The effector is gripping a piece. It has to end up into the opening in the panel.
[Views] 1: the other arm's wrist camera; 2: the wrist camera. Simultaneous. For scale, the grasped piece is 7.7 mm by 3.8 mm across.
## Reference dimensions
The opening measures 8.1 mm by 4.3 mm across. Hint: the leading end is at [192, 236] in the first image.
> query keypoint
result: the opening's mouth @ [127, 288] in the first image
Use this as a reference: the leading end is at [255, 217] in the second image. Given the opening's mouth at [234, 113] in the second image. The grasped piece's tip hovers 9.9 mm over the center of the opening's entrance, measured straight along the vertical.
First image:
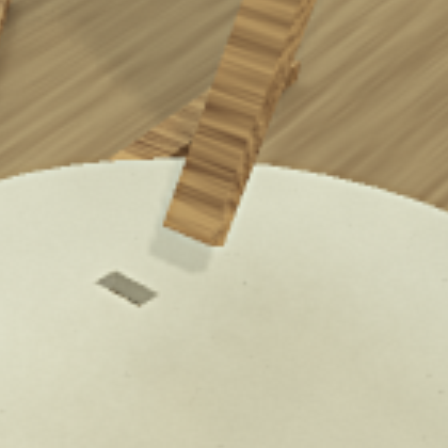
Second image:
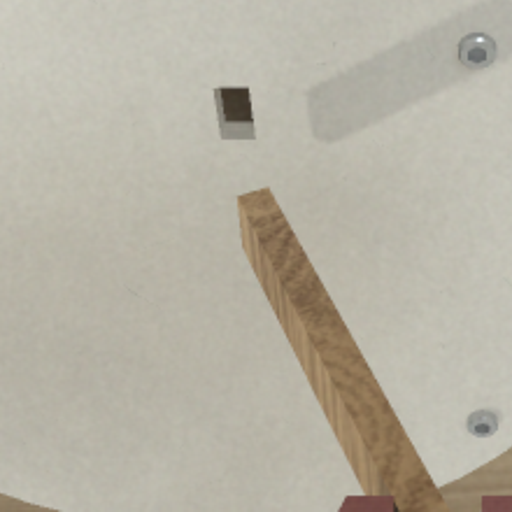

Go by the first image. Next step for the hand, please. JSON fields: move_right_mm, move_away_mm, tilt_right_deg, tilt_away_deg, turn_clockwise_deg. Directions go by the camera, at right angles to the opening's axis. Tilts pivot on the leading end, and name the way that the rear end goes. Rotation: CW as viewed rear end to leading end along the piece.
{"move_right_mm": -7.7, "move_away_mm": 1.5, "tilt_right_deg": -12, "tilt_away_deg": -24, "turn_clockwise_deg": -2}
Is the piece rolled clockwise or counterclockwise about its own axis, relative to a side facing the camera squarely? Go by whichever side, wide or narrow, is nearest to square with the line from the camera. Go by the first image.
Clockwise
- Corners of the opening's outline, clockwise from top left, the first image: [94, 282], [114, 270], [159, 294], [139, 306]
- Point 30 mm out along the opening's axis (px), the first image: [154, 74]
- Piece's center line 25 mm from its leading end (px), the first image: [266, 34]
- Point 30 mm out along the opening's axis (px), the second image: [188, 315]
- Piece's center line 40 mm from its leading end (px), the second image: [398, 490]
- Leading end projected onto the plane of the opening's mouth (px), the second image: [266, 158]
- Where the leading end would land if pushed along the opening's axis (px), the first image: [181, 300]
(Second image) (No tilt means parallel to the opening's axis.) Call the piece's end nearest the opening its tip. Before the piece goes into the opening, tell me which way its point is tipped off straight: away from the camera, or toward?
Away
